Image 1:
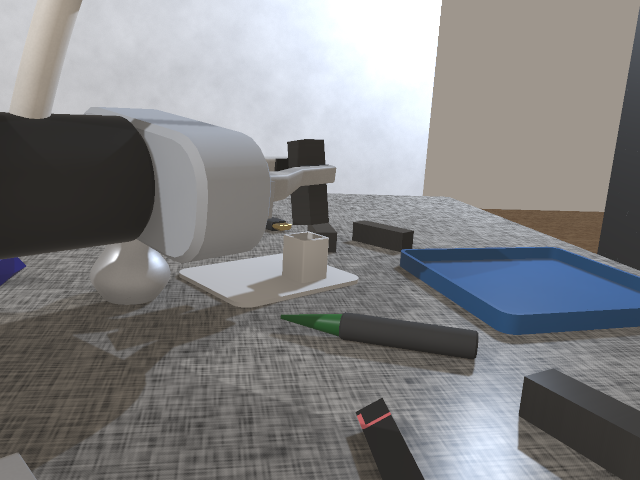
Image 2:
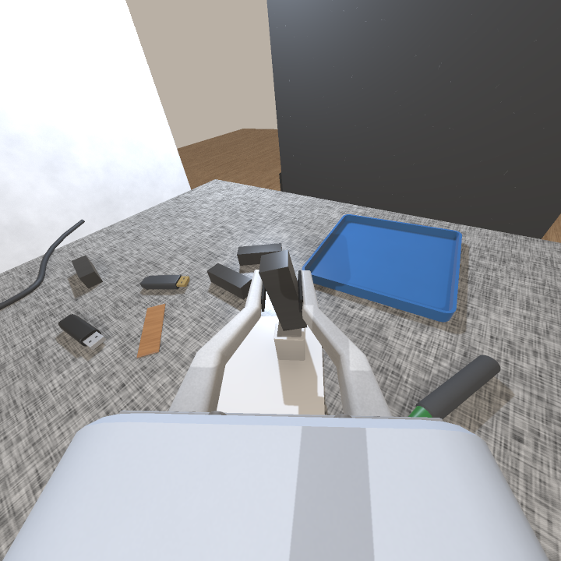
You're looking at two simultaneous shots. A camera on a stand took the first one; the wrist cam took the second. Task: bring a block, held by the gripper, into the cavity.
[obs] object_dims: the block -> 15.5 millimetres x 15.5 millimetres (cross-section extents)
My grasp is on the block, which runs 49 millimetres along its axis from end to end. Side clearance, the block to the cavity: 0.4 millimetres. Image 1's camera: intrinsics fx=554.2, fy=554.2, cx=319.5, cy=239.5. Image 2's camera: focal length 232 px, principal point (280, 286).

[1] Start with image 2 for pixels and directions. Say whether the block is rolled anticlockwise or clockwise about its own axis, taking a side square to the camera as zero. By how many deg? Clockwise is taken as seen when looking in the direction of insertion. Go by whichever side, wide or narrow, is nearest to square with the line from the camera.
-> 14° clockwise
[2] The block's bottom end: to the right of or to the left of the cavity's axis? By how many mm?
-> 3.9 mm right
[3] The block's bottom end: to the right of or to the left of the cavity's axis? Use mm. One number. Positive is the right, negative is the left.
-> 3.9
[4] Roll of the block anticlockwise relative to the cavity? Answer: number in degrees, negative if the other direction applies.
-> 4
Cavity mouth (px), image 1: (306, 236)
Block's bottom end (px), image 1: (310, 223)
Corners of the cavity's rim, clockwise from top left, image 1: (287, 234), (307, 232), (325, 237), (304, 240)
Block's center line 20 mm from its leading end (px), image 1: (308, 190)
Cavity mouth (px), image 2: (289, 327)
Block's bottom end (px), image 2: (294, 319)
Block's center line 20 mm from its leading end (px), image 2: (287, 299)
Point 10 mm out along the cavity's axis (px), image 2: (288, 317)
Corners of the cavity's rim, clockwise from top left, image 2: (279, 317), (301, 318), (301, 337), (276, 336)
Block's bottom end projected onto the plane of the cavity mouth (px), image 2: (295, 327)
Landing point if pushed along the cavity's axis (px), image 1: (310, 237)
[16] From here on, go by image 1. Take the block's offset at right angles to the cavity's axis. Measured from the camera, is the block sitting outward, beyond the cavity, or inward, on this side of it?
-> Inward
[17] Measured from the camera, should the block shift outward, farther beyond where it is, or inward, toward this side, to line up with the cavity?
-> Outward
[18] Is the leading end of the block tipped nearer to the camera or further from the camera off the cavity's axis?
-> Nearer
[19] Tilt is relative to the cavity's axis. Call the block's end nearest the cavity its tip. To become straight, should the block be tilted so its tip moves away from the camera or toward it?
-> It should be tilted so its tip moves away from the camera.
